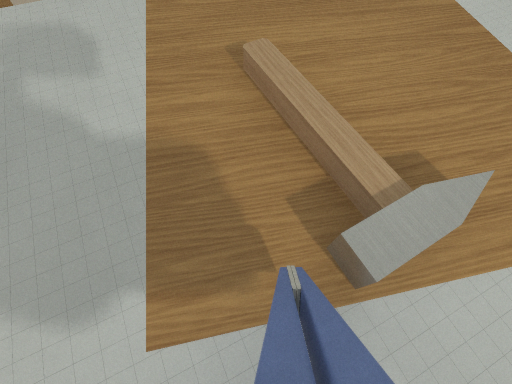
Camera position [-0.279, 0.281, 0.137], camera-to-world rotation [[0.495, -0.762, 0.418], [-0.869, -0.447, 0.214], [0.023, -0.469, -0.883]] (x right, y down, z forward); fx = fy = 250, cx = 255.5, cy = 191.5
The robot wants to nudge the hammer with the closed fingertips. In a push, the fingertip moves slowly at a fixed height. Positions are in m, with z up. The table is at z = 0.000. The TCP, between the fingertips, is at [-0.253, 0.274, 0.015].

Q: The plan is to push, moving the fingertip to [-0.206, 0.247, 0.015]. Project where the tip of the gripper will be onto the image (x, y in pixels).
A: [375, 223]

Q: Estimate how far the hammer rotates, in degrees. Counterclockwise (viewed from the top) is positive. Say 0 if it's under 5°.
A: 0
